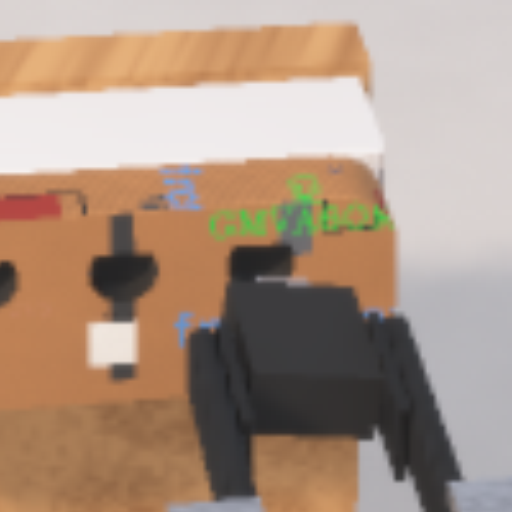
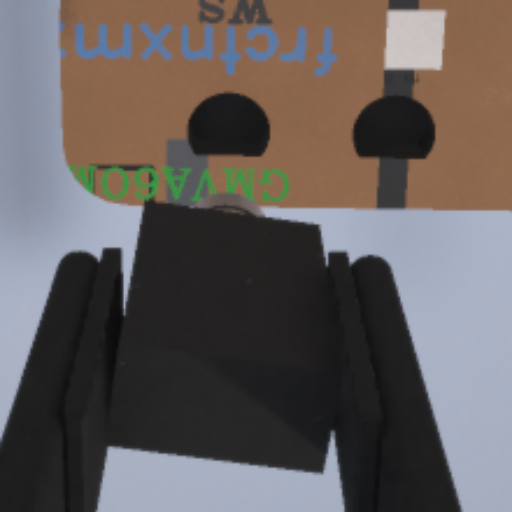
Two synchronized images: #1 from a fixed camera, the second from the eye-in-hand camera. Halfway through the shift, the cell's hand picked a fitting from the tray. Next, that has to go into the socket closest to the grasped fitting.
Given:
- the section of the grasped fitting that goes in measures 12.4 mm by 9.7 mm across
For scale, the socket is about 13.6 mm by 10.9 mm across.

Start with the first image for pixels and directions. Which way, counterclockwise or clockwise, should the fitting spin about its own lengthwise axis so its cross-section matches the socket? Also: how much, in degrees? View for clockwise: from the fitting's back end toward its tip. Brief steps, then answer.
Across its tip, its midline runs from (249, 292) to (310, 295)
Matched to the socket, that would run from (249, 296) to (310, 292)
So it's rolled about 8° clockwise
Final answer: counterclockwise, 8°

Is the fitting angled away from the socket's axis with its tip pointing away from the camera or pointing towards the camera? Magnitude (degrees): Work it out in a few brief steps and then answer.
If it were straight, the fitting would be seen about 32° from end-on
It's seen about 31° from end-on
Its back end leans 32 - 31 = 1° towards the camera, so its tip points away from the camera
Final answer: away, 1°

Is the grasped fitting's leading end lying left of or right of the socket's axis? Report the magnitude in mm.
right, 1.8 mm

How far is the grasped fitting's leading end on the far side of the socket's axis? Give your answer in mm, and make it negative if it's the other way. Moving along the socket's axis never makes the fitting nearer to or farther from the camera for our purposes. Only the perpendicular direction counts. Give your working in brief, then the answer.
The first image: tip at (280, 294), socket at (261, 263)
The second image: tip at (225, 229), socket at (228, 132)
Let g be the gap along the axis, d the offset away from the first image's camera, and s the offset to the right in the first image
s ≈ 1.8 mm
In the first image it looks 6.6 mm out along the axis: 0.53 g + 0.85 d = 6.6
In the second image it looks 14.0 mm out along the axis: 0.37 g - 0.9 d + 0.23 s = 14.0
Solving: g = 22.1 mm, d = -6.0 mm
Final answer: -6.0
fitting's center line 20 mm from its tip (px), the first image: (296, 348)
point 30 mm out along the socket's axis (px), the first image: (284, 344)
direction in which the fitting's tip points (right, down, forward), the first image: [-0.21, -0.46, 0.86]
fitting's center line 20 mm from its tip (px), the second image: (224, 305)
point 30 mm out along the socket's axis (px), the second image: (227, 214)
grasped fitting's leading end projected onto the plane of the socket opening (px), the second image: (226, 167)
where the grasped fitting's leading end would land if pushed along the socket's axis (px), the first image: (262, 235)

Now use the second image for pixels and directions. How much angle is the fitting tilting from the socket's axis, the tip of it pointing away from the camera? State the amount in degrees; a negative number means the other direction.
-1
